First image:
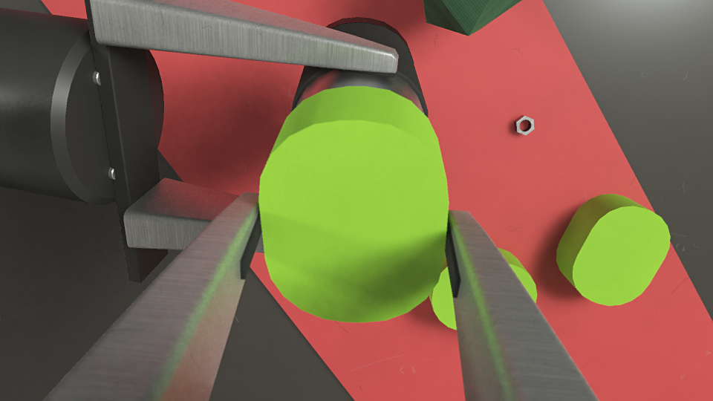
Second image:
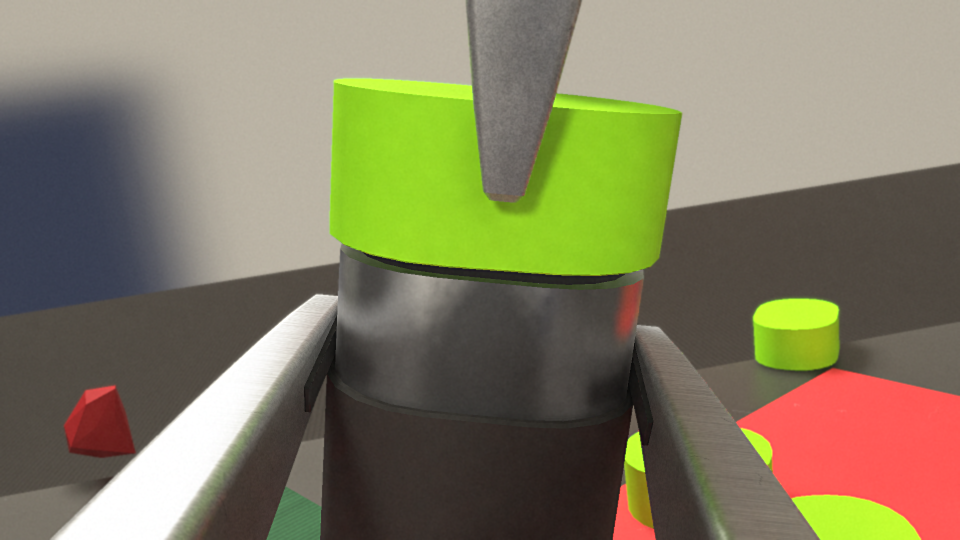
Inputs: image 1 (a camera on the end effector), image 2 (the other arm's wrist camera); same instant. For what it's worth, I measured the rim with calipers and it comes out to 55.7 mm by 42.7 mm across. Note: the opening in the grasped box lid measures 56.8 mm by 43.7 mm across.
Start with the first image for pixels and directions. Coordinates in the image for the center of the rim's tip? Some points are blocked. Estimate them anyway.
x=356, y=180
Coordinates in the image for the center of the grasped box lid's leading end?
x=357, y=185
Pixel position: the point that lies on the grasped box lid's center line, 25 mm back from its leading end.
x=353, y=230
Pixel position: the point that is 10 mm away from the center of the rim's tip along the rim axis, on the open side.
x=356, y=196
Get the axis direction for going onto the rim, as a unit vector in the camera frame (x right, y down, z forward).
[0.01, -0.50, 0.87]
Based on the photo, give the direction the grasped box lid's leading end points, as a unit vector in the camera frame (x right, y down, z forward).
[0.05, -0.49, 0.87]
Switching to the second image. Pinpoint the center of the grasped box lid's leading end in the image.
x=493, y=235
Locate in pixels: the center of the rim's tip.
x=492, y=253
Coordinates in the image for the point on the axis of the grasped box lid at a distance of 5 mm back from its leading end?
x=496, y=209
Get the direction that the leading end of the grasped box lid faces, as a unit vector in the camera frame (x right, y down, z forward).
[-0.09, 0.95, 0.29]
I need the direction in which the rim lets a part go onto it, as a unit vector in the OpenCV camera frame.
[-0.09, 0.96, 0.25]
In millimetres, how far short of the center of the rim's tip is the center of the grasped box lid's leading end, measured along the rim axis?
3 mm
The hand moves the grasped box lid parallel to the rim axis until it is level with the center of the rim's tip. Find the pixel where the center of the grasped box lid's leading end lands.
x=491, y=253
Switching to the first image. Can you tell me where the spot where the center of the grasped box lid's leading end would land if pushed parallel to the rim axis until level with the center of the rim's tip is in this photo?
x=357, y=180
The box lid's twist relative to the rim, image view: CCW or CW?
CCW
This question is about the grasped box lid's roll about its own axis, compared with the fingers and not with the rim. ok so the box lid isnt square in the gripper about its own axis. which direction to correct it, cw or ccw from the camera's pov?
cw
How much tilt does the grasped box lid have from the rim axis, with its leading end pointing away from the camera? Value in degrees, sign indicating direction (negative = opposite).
0
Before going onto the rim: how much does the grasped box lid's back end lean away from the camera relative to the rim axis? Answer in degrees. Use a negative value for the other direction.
0
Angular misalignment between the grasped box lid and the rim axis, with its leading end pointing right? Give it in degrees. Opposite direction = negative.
2
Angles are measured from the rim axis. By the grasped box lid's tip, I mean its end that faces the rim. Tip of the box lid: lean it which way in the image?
Left
